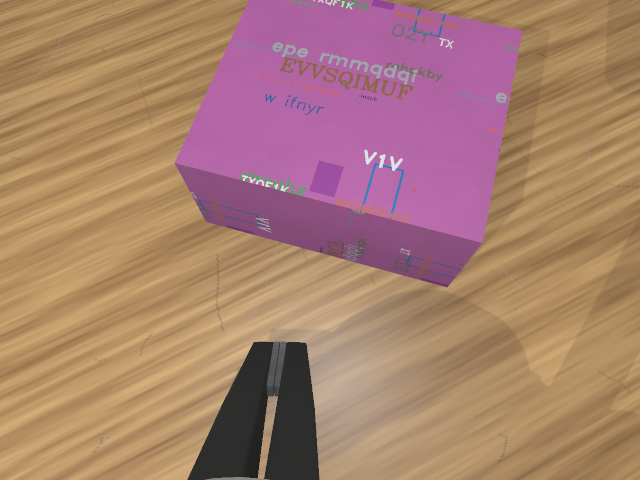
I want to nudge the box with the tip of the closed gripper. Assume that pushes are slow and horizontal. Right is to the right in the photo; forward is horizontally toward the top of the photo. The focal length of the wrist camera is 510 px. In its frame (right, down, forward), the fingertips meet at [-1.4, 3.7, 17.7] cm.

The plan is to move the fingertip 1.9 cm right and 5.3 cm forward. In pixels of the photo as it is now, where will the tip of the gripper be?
[332, 208]

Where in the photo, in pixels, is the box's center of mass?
[354, 132]

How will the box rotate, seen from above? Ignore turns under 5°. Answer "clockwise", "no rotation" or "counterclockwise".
no rotation
